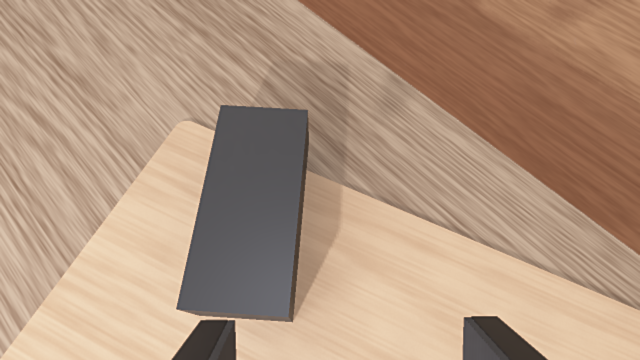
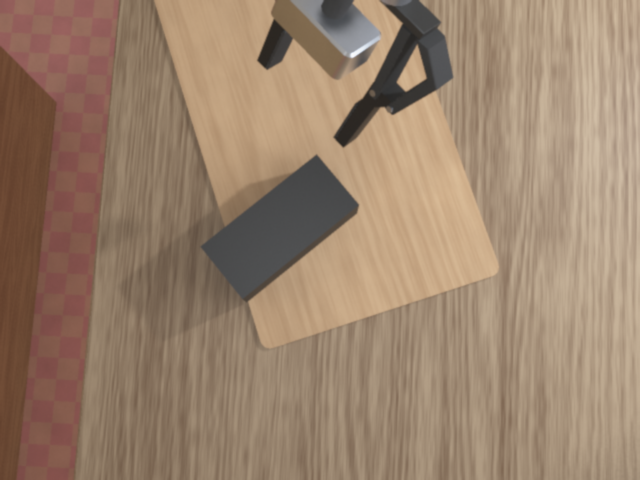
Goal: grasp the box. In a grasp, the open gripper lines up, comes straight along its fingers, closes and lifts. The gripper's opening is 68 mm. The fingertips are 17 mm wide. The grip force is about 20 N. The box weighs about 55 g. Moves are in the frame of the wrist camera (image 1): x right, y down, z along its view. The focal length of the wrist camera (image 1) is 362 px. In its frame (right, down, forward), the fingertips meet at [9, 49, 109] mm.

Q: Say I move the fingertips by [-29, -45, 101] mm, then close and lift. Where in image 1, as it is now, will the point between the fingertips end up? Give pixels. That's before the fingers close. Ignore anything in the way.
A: [285, 187]

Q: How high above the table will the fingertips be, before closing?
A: 21 mm

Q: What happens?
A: A finger hits the box on the way in.

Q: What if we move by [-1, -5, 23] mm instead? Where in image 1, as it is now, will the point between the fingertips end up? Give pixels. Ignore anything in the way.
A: [341, 301]

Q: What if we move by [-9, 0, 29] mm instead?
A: [319, 309]
